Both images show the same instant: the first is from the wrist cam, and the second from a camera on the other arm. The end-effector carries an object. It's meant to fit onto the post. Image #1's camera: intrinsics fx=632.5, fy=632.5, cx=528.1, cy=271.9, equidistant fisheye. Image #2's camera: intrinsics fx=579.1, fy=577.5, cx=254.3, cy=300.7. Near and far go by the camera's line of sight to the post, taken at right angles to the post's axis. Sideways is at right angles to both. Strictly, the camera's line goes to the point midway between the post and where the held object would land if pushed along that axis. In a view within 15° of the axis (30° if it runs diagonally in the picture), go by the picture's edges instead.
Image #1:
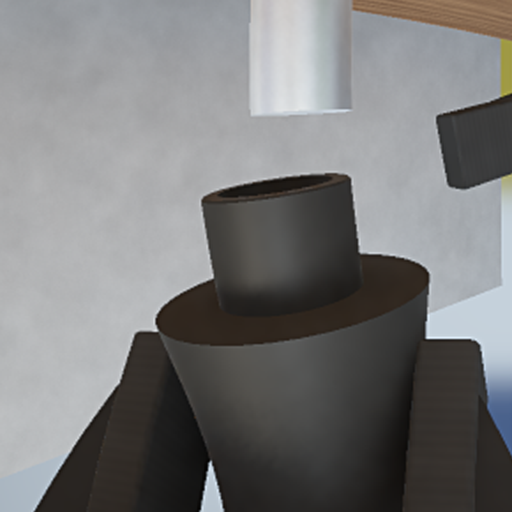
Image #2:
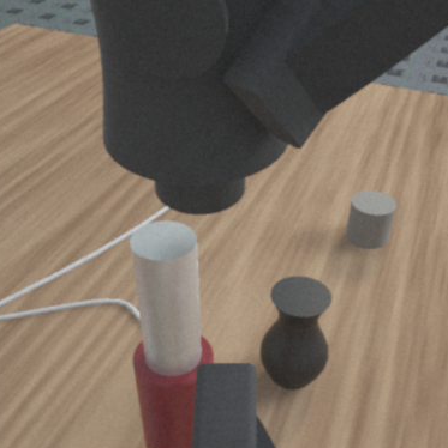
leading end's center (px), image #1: (275, 185)
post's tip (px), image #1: (301, 112)
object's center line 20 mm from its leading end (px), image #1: (297, 326)
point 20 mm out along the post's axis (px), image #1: (306, 244)
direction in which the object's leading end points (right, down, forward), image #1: [-0.06, -0.96, -0.28]
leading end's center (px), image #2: (200, 187)
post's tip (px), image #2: (163, 239)
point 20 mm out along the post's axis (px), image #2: (157, 162)
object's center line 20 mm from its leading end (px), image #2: (196, 107)
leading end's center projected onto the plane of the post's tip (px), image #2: (201, 223)
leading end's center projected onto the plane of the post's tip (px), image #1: (272, 111)
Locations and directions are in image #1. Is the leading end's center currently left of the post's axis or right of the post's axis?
left
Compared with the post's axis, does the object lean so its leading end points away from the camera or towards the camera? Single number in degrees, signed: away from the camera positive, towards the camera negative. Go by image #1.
-2
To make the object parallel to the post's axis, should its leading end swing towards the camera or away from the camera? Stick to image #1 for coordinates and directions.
away
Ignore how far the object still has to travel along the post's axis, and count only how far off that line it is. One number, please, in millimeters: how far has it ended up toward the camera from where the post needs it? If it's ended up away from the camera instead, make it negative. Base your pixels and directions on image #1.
+10.2 mm
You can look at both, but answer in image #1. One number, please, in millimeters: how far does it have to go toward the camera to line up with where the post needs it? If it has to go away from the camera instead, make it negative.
-10.2 mm
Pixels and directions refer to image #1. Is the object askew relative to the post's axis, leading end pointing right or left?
left
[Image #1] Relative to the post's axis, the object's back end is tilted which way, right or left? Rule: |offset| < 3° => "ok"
right
